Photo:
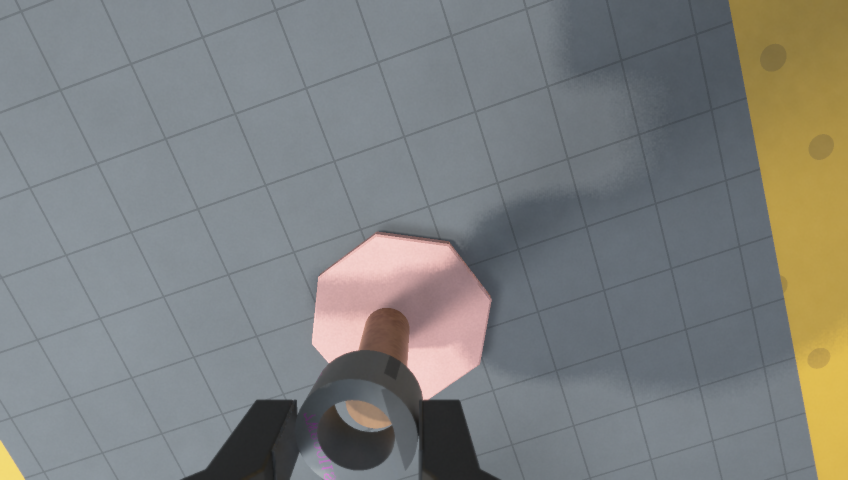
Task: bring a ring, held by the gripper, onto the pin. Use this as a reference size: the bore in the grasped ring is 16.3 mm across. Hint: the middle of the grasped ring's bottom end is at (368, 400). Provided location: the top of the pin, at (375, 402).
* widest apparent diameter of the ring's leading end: 110 px
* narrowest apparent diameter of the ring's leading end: 98 px
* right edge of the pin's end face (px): (404, 406)
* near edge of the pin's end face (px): (380, 375)
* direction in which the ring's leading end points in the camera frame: [0.07, -0.22, 0.97]
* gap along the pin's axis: 11 mm
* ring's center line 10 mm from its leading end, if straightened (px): (364, 425)
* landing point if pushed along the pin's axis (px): (372, 377)
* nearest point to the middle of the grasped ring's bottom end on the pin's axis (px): (371, 426)

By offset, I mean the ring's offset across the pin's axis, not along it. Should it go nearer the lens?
No

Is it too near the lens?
Yes

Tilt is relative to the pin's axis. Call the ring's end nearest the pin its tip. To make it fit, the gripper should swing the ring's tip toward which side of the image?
Left

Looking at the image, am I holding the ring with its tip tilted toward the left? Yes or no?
No
